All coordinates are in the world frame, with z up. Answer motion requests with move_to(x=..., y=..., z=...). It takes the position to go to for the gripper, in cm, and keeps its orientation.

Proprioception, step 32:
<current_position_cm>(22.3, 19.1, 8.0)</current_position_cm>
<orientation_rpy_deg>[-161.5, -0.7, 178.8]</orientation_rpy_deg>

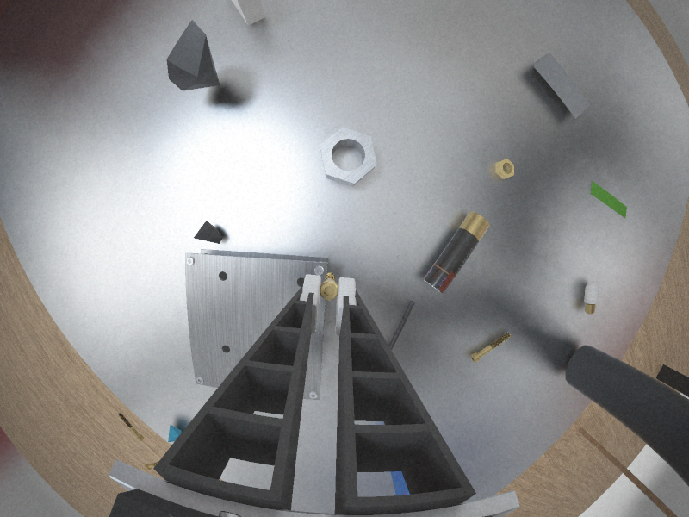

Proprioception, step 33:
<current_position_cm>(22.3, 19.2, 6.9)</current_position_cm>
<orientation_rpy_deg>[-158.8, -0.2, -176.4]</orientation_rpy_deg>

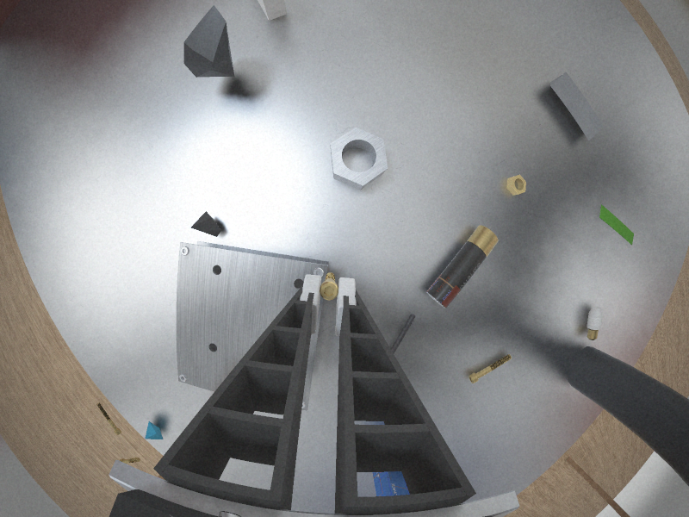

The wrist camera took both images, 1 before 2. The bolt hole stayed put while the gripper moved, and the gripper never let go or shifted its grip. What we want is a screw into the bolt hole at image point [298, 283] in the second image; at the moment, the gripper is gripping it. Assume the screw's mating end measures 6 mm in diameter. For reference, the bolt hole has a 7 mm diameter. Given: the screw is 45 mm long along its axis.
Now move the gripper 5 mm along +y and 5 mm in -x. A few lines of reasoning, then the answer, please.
Now at (22.3, 19.2, 6.9)
Move by (-0.5, 0.5, 0.0)
x: 22.3 - 0.5 = 21.8
y: 19.2 + 0.5 = 19.7
z: 6.9 + 0.0 = 6.9
Answer: move_to(x=21.8, y=19.7, z=6.9)
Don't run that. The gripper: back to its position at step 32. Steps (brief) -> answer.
Now at (22.3, 19.2, 6.9)
Move by (0.0, -0.1, 1.1)
x: 22.3 + 0.0 = 22.3
y: 19.2 - 0.1 = 19.1
z: 6.9 + 1.1 = 8.0
Answer: move_to(x=22.3, y=19.1, z=8.0)
